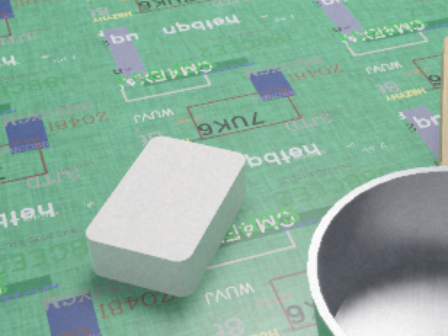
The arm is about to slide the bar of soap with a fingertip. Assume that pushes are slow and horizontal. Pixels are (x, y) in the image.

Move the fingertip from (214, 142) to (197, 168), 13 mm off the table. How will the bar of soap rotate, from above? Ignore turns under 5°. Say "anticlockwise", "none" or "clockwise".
none
